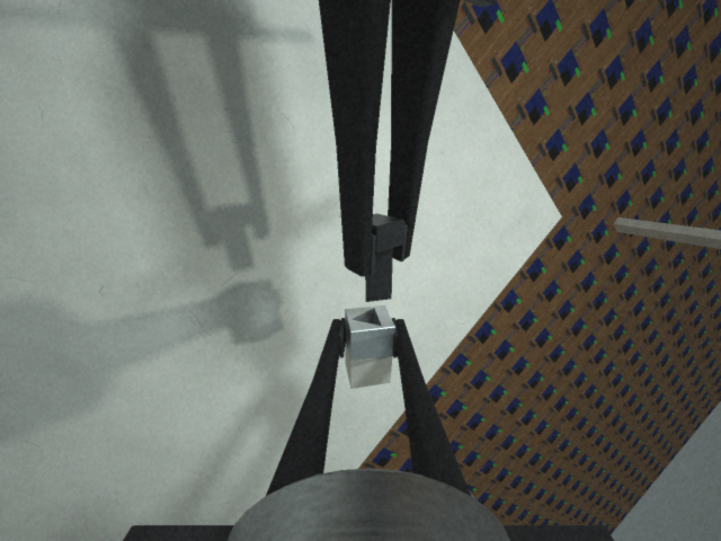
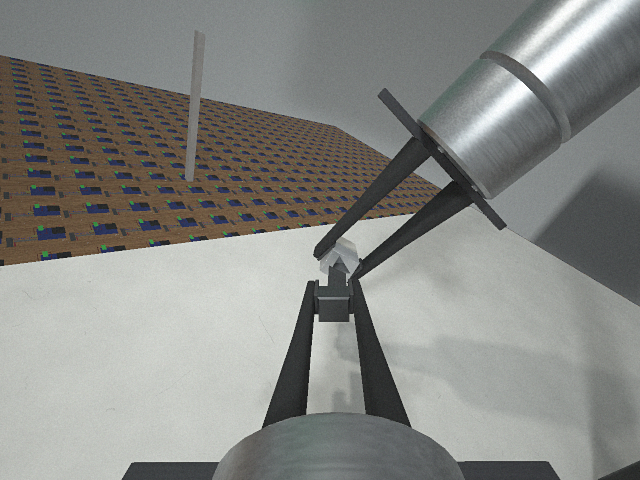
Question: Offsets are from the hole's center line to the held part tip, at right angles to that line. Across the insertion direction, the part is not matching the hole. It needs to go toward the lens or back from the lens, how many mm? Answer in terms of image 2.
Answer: Back from the lens, 1 mm.
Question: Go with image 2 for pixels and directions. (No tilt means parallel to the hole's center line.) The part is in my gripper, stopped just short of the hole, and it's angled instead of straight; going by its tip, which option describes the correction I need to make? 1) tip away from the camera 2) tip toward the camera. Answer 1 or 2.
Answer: 1
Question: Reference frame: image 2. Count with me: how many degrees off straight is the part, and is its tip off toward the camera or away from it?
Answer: 5 degrees, toward the camera.
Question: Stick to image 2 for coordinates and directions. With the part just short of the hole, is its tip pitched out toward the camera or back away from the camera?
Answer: Out toward the camera
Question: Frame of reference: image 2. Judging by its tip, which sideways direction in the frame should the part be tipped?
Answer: Left
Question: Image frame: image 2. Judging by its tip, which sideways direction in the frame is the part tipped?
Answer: Right
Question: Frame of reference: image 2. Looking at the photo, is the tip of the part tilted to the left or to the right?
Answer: To the right.
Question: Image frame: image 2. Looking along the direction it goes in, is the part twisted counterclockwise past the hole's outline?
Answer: Yes.
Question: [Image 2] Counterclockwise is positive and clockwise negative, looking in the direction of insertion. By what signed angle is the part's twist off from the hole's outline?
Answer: +31°
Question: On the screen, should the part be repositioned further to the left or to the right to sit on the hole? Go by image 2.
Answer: It should be repositioned further to the right.
